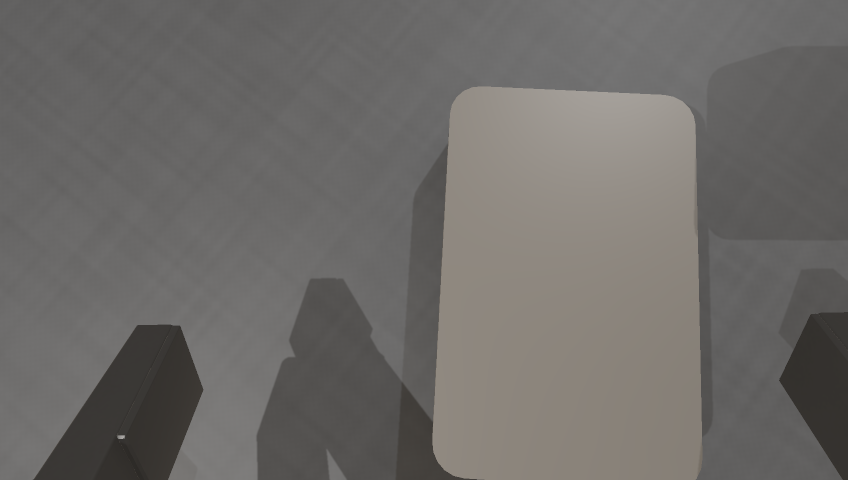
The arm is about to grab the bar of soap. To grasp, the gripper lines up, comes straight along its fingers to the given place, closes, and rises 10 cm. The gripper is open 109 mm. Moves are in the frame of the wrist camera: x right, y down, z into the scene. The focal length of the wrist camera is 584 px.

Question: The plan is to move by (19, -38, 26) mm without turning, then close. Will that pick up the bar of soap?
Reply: Yes

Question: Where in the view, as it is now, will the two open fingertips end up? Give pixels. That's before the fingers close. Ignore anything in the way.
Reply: (320, 166) and (803, 155)
